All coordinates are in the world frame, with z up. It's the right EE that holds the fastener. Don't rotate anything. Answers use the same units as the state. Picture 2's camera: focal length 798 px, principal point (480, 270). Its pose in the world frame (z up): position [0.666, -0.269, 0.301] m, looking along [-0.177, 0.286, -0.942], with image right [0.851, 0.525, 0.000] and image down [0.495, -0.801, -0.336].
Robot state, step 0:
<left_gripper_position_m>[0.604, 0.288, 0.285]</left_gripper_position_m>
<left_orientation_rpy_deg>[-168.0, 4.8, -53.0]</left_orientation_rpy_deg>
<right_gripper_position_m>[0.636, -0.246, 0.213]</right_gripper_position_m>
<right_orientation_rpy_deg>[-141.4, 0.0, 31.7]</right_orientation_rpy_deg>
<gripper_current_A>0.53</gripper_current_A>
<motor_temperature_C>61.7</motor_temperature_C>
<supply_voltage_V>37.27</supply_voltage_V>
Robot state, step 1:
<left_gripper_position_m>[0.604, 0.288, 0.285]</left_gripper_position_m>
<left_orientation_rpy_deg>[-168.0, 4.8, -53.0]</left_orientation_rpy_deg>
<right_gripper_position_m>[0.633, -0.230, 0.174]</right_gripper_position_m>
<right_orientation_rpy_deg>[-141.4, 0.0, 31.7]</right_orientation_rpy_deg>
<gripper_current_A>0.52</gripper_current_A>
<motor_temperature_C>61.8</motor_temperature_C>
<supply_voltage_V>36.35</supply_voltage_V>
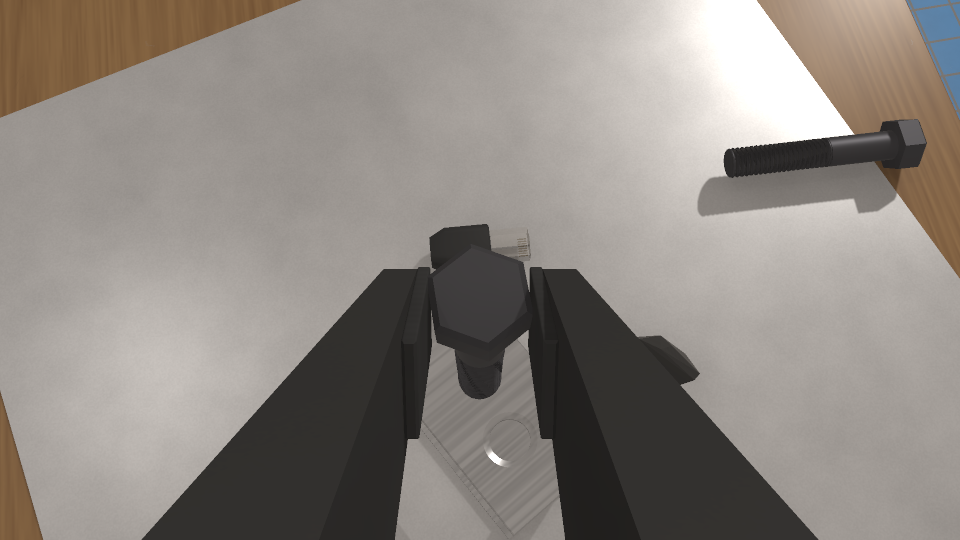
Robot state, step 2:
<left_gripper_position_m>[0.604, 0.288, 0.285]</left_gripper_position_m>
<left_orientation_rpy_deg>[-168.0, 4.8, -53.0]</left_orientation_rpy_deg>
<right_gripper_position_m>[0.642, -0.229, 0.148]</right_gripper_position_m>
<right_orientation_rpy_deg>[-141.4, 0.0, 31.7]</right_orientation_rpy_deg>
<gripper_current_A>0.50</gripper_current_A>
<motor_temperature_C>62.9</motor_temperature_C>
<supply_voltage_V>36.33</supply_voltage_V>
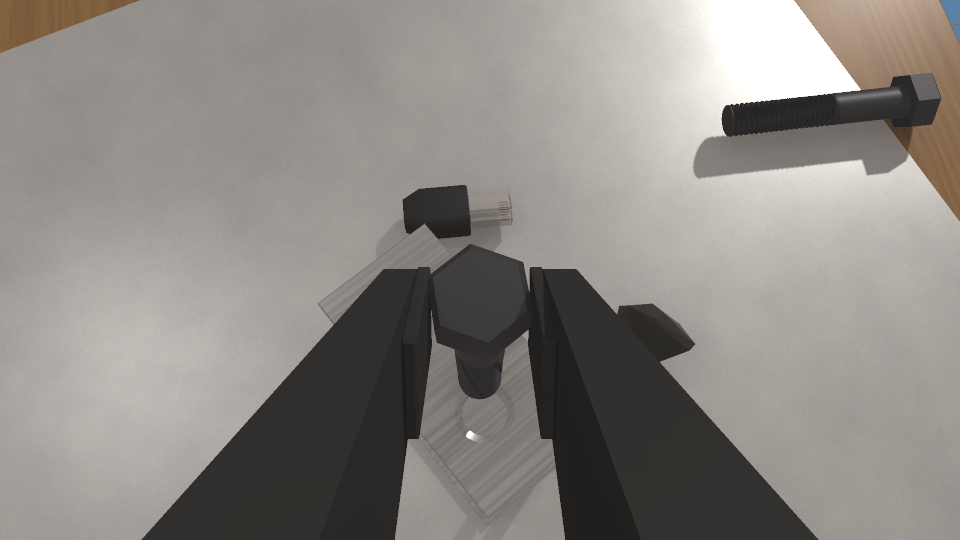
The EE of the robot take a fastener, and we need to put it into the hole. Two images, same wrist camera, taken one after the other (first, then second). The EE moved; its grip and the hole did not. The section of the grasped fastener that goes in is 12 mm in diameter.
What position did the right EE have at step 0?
[0.636, -0.246, 0.213]
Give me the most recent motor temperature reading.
62.9 C
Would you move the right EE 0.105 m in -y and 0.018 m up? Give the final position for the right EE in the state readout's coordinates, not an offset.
[0.642, -0.334, 0.166]
